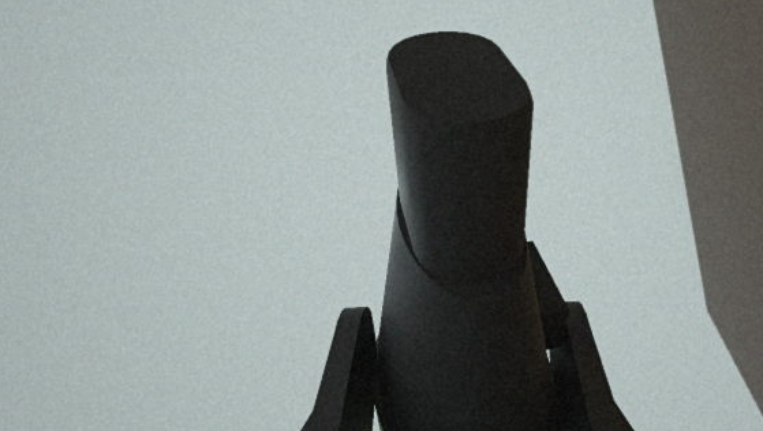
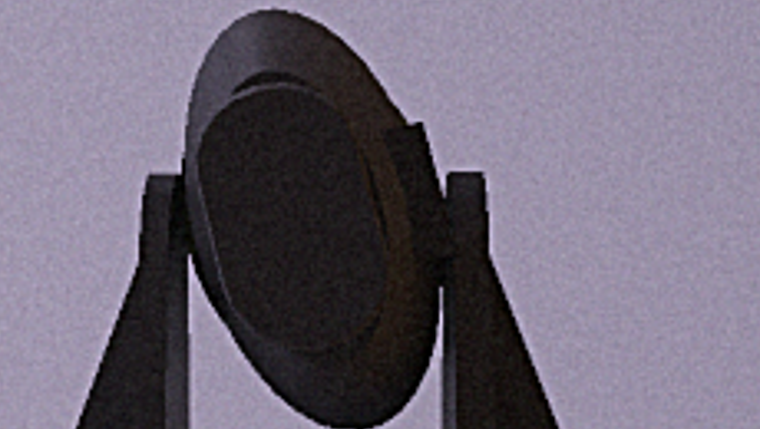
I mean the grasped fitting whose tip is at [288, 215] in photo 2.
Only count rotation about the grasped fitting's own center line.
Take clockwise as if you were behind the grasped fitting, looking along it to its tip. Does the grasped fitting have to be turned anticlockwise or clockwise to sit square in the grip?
Anticlockwise
